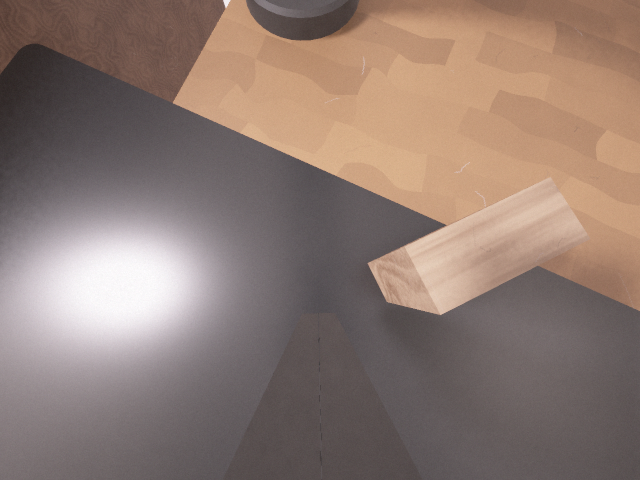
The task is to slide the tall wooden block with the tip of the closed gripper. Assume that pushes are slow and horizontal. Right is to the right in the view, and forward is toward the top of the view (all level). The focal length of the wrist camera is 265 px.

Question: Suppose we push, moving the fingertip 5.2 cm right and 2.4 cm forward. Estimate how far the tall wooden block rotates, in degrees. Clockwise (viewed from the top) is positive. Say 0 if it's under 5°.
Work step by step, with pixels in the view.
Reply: The push goes from [318, 323] to [436, 266].
In the view, it goes mostly right.
The center of mass is at [449, 254]. Projected to the push's height, it's at [469, 249].
The push's line passes through the center of mass.
Pushing right, through the center of mass, slides it with almost no turn.
Answer: 0

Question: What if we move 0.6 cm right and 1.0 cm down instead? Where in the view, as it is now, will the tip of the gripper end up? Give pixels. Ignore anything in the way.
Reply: [331, 320]

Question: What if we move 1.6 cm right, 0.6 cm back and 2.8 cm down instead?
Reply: [348, 327]
